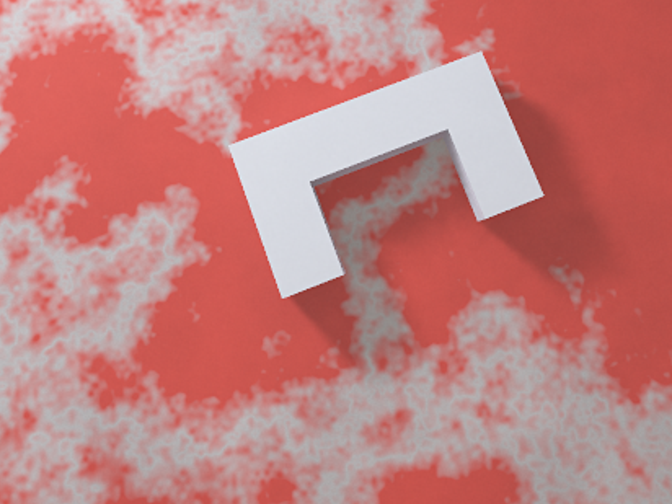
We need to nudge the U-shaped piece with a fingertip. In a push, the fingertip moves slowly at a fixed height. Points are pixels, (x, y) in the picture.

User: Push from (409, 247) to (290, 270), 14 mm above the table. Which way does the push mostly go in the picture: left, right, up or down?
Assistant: left

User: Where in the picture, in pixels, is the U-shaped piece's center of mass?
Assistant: (379, 159)

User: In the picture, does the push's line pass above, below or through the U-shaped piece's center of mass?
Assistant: Below it

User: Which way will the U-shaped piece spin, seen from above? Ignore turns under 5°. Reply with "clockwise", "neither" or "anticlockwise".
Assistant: clockwise
